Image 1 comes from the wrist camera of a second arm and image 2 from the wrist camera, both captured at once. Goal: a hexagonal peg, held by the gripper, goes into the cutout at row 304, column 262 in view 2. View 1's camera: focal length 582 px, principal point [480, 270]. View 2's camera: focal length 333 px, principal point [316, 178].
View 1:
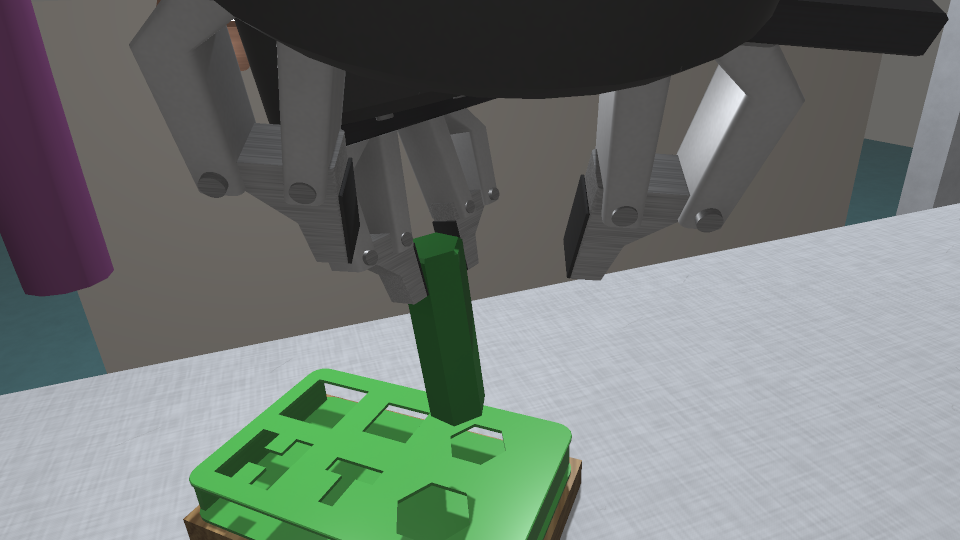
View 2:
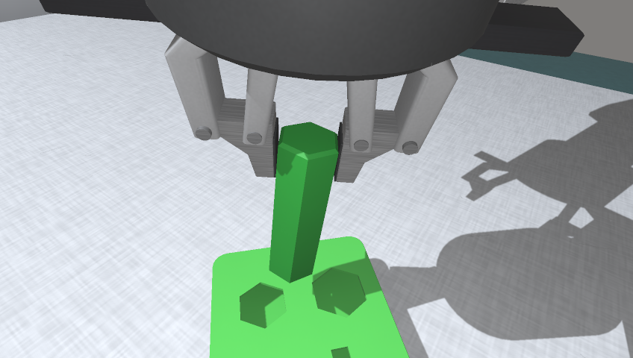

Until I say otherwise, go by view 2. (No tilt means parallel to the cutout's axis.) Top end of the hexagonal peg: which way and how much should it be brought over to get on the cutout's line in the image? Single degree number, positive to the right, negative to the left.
-5°
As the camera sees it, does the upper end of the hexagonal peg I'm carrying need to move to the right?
No
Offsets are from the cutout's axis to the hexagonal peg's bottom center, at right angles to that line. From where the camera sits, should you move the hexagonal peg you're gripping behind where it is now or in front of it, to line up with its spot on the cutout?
In front
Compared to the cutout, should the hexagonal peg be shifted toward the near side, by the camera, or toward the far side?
Toward the near side, 1.4 mm.
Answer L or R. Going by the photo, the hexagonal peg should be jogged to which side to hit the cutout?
L
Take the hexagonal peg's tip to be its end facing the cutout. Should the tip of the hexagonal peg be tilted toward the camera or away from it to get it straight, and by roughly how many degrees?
Toward the camera, 2°
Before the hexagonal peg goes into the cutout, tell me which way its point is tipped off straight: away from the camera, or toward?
Away
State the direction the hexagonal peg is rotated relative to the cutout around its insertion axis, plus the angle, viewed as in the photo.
clockwise, 13°
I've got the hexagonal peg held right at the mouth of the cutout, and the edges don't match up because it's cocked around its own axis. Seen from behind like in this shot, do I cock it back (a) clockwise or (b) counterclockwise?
b
